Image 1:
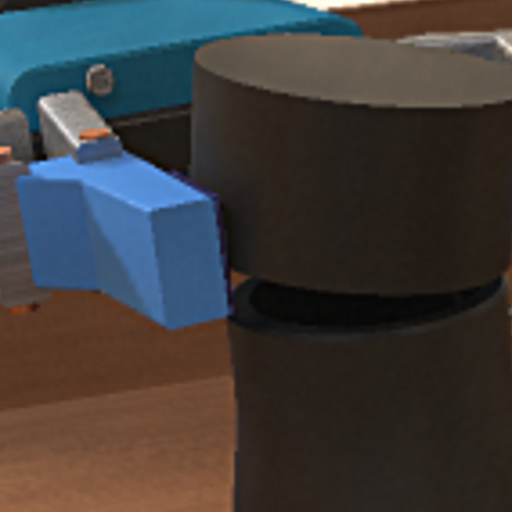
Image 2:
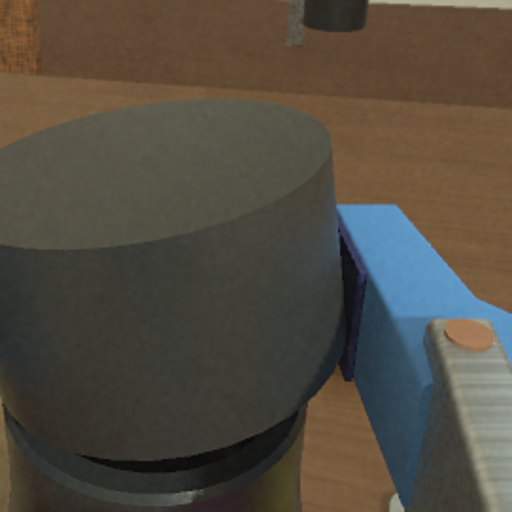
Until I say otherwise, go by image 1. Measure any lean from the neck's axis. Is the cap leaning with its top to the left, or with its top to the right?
Top to the right
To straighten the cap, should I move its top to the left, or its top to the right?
Top to the left
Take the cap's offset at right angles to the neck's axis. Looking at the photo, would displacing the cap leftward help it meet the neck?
No
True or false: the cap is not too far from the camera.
True
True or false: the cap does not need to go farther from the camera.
False
